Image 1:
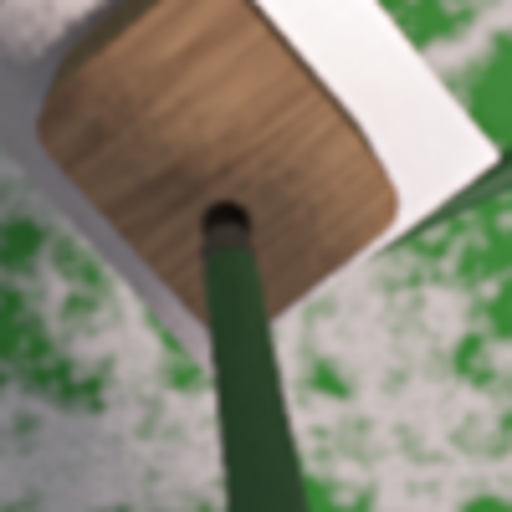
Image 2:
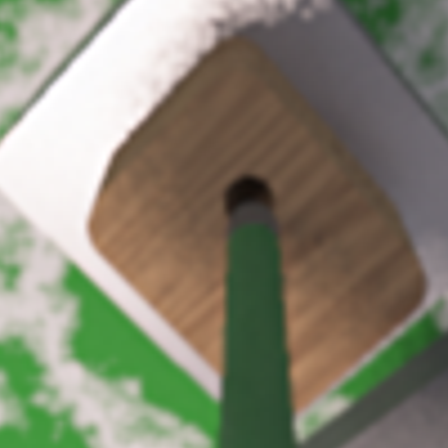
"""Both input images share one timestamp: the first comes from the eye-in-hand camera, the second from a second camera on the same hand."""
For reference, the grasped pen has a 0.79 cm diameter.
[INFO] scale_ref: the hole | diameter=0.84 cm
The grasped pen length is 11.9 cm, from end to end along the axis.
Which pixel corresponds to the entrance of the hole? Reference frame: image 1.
[226, 225]
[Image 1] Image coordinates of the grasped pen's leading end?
[226, 248]
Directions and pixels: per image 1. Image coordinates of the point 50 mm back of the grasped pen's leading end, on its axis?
[248, 388]
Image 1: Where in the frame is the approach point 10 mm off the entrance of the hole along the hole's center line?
[228, 245]
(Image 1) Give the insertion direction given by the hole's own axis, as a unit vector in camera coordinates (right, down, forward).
[0.05, -0.32, 0.95]
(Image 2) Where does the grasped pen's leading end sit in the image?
[253, 228]
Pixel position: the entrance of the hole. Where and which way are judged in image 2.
[249, 201]
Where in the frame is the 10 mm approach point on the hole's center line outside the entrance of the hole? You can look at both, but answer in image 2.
[250, 218]
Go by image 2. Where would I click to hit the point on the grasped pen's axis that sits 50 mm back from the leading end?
[255, 344]
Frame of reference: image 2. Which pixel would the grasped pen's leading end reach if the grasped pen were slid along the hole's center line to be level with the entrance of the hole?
[251, 205]
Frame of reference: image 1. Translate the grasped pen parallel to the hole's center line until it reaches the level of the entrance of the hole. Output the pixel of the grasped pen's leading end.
[223, 221]
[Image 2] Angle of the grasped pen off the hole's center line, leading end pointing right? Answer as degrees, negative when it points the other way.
1
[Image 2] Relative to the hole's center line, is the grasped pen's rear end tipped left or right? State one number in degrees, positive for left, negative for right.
1
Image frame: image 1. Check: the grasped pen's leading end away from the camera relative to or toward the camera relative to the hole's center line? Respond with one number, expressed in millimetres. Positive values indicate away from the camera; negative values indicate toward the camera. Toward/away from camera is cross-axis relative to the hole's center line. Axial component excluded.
-1
